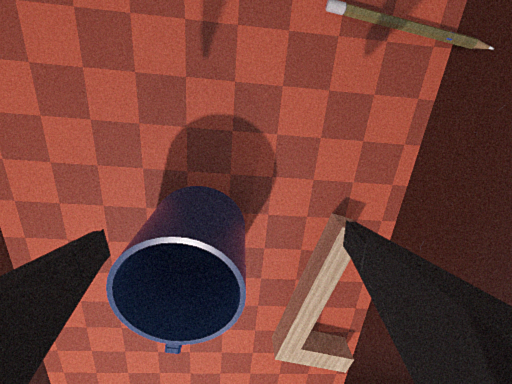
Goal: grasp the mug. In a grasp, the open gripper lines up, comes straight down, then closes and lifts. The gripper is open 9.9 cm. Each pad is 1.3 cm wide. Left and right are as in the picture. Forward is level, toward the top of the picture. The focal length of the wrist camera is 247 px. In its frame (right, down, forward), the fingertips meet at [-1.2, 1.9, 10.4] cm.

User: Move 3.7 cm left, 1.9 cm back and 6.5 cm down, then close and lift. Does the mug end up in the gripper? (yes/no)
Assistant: no

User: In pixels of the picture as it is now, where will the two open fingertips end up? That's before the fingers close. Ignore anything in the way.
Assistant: [106, 214] and [252, 209]

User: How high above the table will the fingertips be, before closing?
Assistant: 5.0 cm
